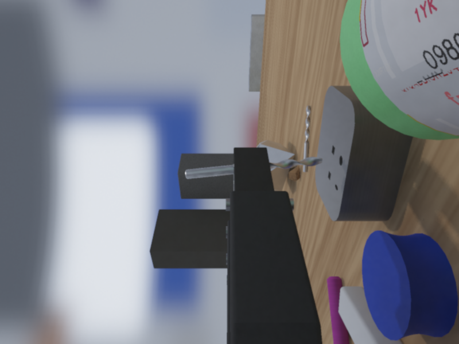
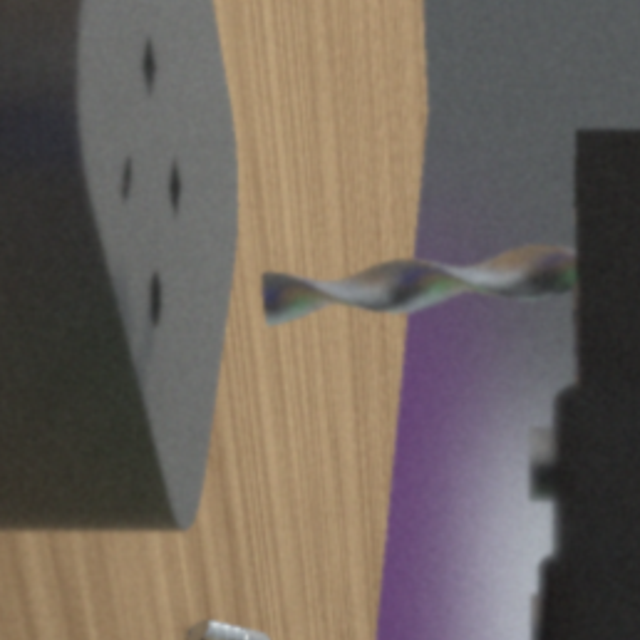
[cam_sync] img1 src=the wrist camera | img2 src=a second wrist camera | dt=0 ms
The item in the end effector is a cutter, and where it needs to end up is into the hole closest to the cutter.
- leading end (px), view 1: [321, 160]
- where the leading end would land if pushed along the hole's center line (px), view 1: [340, 160]
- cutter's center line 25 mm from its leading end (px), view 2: [533, 272]
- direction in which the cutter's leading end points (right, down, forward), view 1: [0.99, -0.10, -0.08]
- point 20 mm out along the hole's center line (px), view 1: [302, 160]
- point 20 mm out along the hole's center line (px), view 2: [372, 299]
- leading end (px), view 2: [265, 299]
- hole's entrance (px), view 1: [340, 160]
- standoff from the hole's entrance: 10.1 mm
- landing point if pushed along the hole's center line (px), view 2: [155, 299]
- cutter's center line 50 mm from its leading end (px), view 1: [226, 170]
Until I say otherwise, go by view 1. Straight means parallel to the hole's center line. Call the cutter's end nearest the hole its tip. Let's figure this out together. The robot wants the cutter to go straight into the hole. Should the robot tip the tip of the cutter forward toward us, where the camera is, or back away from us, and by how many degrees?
Back away from us, 4 degrees.
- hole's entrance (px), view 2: [155, 299]
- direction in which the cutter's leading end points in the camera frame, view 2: [-0.99, 0.10, 0.08]
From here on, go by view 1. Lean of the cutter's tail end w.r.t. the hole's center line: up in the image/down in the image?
down
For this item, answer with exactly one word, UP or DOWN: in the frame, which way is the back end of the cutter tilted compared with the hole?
DOWN
